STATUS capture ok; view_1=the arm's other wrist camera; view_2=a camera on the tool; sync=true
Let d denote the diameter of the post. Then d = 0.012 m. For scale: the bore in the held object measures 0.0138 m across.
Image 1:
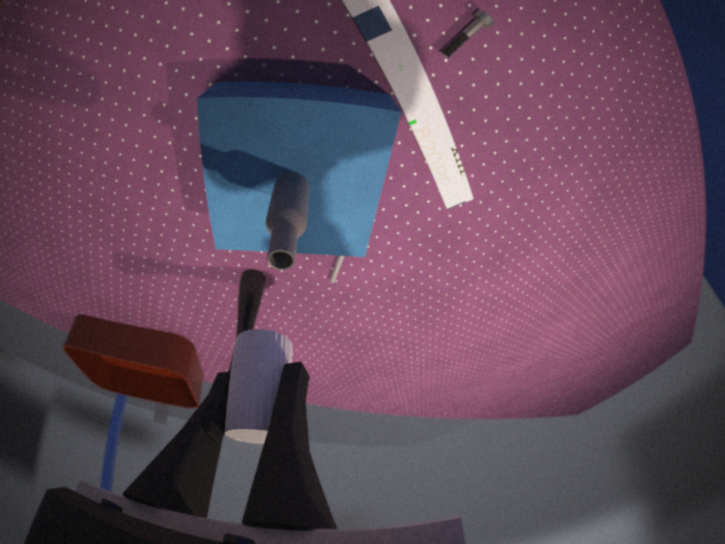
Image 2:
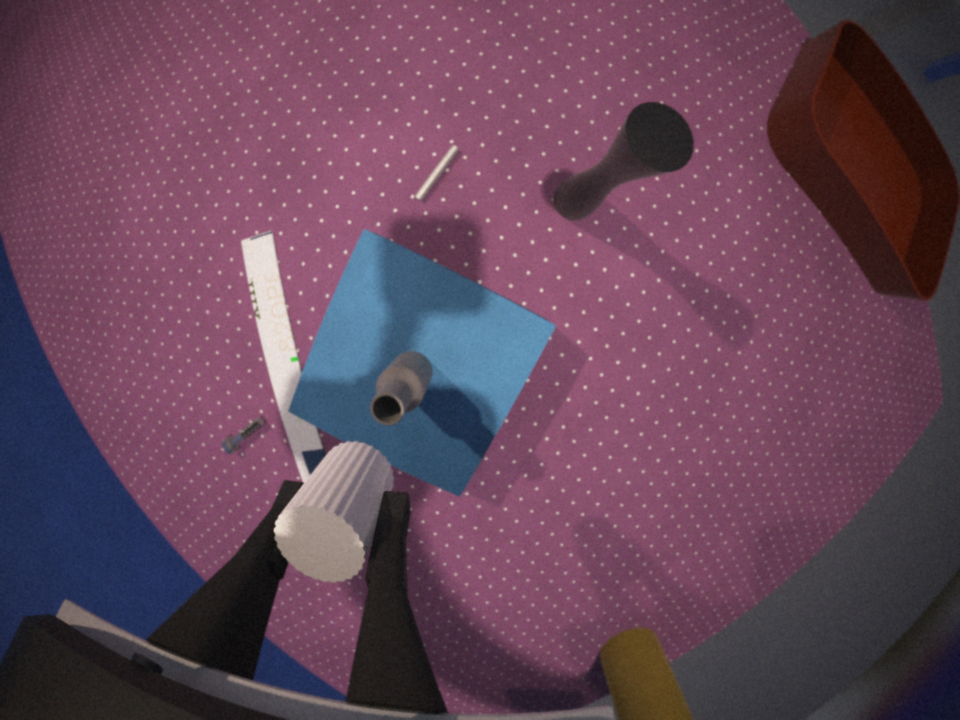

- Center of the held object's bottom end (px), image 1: (263, 344)
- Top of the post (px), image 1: (281, 260)
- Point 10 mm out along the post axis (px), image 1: (278, 278)
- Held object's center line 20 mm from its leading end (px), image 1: (259, 403)
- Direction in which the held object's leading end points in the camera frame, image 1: [-0.09, -0.73, 0.67]
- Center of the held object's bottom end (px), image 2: (358, 475)
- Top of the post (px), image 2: (386, 409)
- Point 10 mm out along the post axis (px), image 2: (380, 419)
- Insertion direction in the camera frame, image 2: [0.00, -0.20, 0.98]
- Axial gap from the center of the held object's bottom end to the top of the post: 41 mm
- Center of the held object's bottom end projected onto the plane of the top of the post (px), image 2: (389, 420)
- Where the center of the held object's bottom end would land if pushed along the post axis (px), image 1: (274, 254)
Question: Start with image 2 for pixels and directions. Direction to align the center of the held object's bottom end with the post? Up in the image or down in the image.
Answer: Up
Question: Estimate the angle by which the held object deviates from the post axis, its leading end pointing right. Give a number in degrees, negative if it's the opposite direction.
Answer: 0
